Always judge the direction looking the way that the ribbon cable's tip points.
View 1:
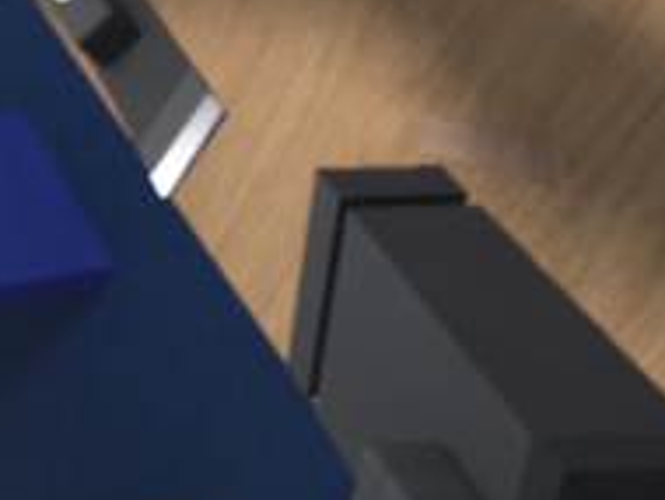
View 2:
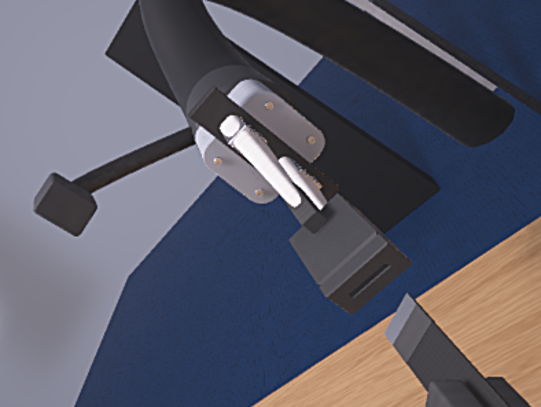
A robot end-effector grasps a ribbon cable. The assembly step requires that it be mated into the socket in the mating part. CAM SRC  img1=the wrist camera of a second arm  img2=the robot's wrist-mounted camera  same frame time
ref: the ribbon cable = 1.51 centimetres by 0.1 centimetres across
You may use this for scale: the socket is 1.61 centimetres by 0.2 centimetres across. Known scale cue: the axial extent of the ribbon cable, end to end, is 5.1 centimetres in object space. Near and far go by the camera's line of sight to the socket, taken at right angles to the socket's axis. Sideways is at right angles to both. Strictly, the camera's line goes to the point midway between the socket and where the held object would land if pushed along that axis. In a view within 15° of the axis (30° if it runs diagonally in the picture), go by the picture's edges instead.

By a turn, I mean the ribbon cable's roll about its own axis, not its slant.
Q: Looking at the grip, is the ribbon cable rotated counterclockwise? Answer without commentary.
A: no
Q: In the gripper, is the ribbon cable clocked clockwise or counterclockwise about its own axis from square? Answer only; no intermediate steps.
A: clockwise
